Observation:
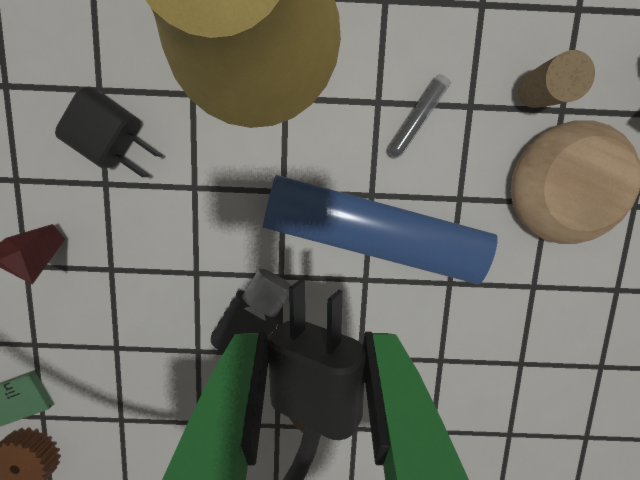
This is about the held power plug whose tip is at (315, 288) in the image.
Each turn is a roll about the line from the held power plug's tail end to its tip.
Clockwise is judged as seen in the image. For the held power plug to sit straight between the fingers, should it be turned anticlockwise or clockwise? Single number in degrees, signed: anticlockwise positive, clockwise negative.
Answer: 31
